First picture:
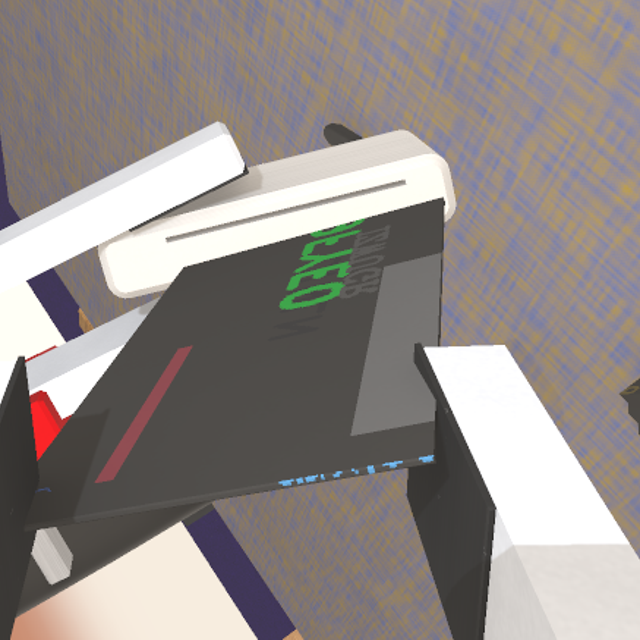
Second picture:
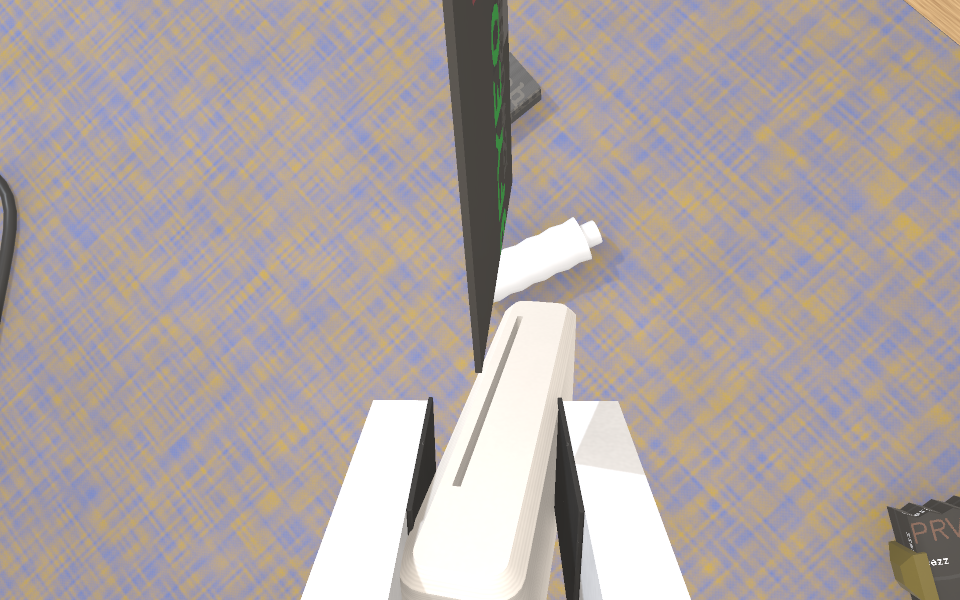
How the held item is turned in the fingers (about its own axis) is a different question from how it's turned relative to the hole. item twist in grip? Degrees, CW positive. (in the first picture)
-19°
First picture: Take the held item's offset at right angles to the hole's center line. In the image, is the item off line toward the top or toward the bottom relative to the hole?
Toward the top
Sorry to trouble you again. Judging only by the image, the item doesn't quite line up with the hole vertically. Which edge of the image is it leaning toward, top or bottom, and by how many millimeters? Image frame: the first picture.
Top, 1 mm
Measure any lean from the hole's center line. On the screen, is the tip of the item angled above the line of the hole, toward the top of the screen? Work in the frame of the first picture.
Yes
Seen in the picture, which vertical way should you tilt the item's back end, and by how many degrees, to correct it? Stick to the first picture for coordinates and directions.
Up, 5°
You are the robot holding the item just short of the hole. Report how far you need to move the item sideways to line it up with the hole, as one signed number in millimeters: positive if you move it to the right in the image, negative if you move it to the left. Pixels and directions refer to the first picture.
-3 mm
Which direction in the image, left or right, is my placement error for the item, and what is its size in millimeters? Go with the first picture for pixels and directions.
Right, 3 mm
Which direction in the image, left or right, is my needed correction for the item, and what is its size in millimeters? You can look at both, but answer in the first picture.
Left, 3 mm
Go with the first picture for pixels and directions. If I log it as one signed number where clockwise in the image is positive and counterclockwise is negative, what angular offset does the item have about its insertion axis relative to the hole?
-6°
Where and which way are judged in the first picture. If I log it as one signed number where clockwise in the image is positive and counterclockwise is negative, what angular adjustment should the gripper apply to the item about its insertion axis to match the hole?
6°
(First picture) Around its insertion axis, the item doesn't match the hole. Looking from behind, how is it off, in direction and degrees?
Counter-clockwise by 6°
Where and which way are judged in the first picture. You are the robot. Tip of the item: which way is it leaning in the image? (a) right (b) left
a
